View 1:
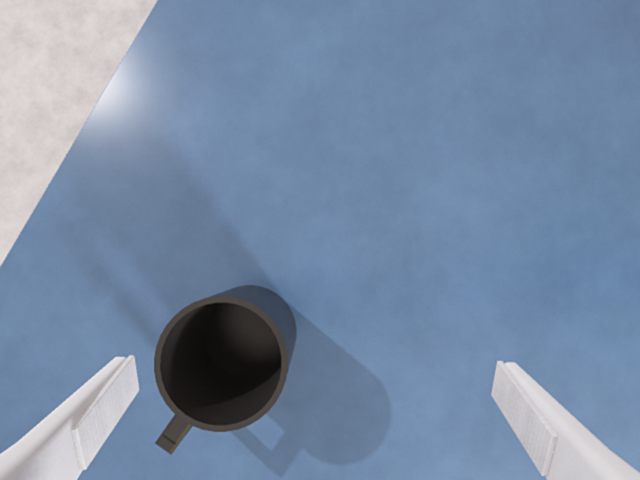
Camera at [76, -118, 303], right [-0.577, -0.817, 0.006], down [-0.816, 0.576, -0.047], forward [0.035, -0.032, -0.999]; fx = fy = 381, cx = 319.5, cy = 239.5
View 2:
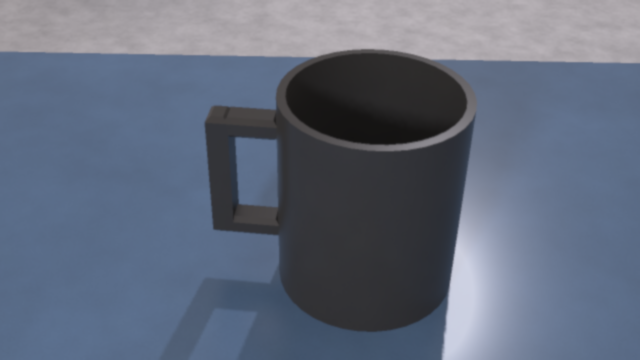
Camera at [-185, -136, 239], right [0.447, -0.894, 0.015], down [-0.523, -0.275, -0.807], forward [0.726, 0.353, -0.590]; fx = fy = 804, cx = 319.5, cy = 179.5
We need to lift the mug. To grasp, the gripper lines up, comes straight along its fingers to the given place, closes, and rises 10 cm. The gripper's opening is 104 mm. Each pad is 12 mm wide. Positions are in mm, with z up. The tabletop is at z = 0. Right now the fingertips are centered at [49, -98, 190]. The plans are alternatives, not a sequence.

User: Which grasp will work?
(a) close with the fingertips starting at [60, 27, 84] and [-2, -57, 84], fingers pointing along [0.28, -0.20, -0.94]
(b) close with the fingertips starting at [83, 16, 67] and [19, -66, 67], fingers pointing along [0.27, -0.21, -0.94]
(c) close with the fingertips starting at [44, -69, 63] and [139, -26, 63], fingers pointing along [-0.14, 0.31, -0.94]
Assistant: (b)

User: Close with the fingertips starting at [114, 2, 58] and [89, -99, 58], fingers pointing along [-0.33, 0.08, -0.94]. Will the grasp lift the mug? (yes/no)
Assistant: no

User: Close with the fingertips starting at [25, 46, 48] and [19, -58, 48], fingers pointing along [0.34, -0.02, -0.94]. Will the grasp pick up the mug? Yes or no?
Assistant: No

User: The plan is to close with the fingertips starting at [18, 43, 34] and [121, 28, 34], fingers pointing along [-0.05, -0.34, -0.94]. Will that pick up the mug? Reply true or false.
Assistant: false

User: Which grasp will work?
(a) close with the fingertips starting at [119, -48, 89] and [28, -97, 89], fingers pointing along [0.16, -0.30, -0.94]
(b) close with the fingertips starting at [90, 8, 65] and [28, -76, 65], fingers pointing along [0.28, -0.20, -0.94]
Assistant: (b)

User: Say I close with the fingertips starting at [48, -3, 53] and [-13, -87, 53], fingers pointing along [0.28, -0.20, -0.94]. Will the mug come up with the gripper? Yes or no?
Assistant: No

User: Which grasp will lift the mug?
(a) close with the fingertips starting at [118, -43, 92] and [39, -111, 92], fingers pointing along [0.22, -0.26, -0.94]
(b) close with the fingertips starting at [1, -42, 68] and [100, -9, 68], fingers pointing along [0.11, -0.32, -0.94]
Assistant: (b)
